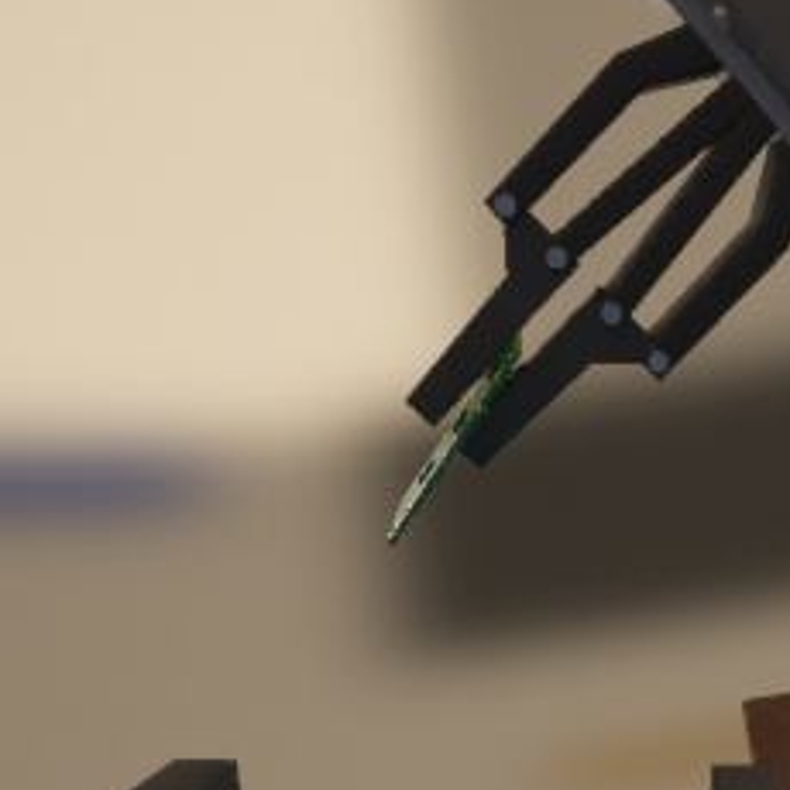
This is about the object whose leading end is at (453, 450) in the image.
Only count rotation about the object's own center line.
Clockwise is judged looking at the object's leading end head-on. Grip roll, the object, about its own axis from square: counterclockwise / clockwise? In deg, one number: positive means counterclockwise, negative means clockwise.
9
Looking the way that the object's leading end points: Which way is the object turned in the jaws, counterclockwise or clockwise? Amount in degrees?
Clockwise, 9°
